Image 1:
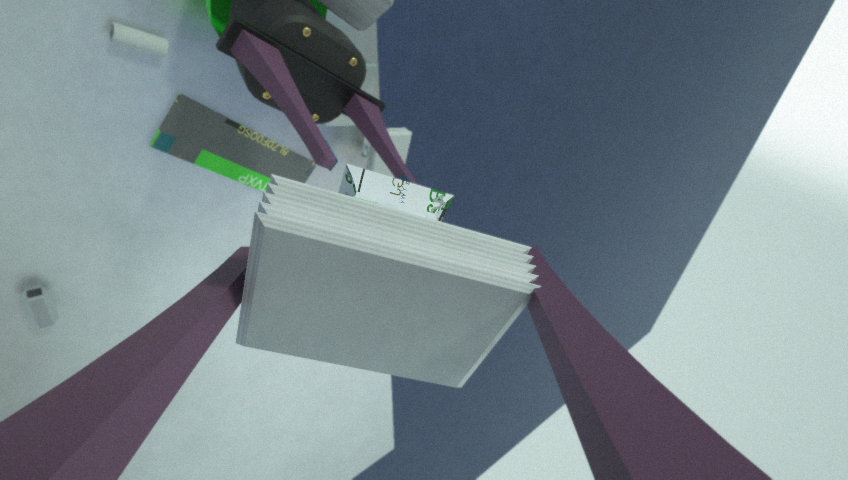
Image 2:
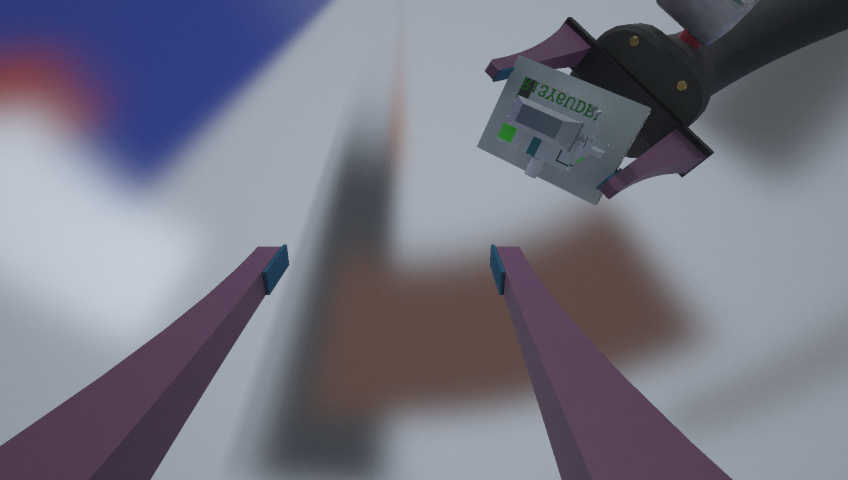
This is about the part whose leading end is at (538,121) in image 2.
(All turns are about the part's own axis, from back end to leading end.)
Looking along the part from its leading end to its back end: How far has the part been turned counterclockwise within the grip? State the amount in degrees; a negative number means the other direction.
20

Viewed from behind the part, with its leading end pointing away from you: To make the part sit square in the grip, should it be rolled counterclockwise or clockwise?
Counterclockwise
